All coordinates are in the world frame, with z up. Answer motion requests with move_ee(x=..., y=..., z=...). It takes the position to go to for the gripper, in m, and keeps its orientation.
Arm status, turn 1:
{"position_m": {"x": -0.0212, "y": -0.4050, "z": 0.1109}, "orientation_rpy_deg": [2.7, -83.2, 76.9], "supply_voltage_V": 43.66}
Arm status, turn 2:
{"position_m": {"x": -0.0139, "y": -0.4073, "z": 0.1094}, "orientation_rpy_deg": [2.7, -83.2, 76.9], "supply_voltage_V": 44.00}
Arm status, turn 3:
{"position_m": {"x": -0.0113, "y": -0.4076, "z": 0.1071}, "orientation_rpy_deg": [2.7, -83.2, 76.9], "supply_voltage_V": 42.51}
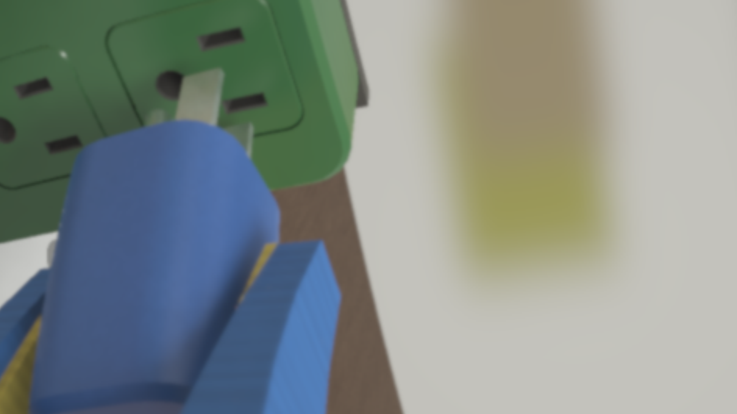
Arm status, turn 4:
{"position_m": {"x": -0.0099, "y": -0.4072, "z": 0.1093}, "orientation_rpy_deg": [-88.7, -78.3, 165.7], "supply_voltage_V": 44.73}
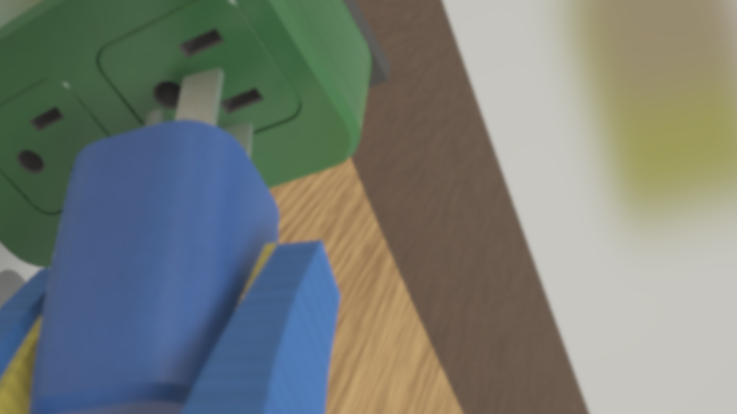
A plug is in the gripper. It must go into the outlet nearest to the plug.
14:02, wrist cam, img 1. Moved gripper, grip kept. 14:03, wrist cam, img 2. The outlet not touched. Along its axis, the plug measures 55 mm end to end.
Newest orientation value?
[-88.7, -78.3, 165.7]
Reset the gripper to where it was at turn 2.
move_ee(x=-0.0139, y=-0.4073, z=0.1094)
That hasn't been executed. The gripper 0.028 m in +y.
move_ee(x=-0.0099, y=-0.3792, z=0.1093)
